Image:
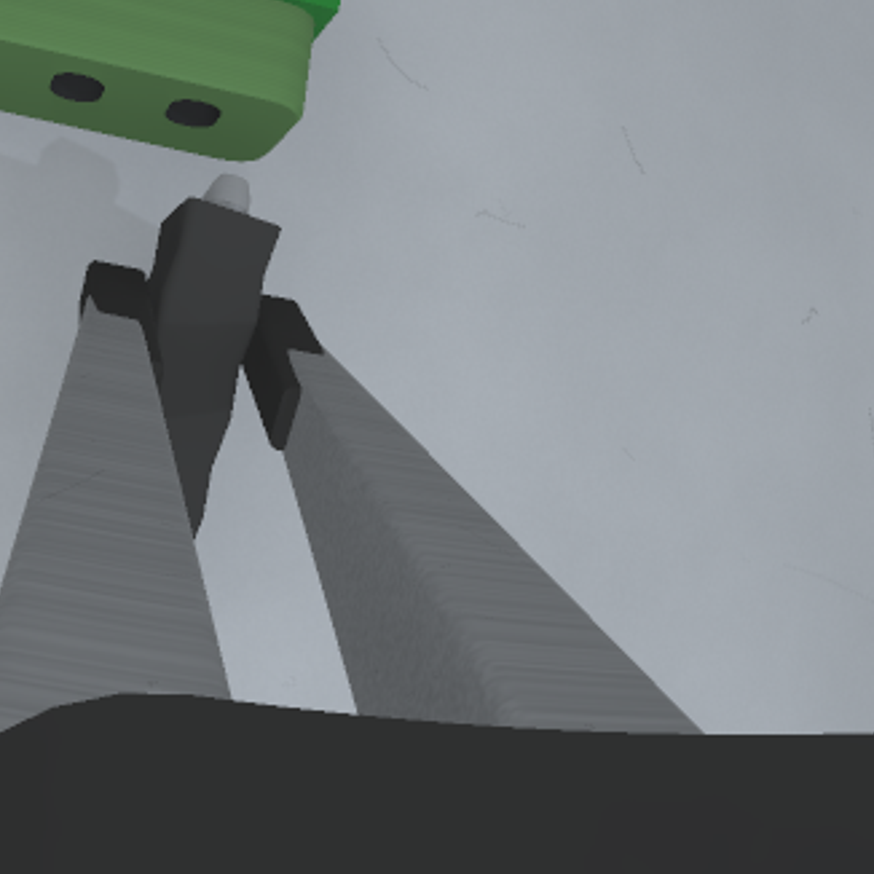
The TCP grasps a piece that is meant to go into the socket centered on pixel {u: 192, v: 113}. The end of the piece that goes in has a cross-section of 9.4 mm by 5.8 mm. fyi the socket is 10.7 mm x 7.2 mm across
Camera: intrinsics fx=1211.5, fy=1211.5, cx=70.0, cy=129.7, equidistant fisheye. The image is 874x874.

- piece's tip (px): (230, 182)
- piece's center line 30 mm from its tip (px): (172, 392)
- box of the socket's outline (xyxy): [164, 99, 221, 127]
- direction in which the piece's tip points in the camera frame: [0.29, -0.90, 0.33]
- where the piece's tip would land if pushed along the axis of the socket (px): (239, 127)
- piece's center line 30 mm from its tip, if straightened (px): (195, 398)

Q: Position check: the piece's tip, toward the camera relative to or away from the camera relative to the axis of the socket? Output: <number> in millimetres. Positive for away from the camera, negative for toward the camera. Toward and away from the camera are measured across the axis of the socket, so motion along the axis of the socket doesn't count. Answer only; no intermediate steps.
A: 2.3

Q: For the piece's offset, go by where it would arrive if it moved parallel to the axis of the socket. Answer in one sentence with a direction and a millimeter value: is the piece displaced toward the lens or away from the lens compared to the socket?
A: It is displaced 2.3 mm away from the lens.

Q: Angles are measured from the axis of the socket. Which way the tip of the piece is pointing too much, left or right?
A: It points too much to the right.

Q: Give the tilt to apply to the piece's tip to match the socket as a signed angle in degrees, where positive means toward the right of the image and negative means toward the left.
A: -6°

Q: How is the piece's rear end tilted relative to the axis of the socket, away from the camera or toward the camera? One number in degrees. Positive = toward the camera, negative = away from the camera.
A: 2
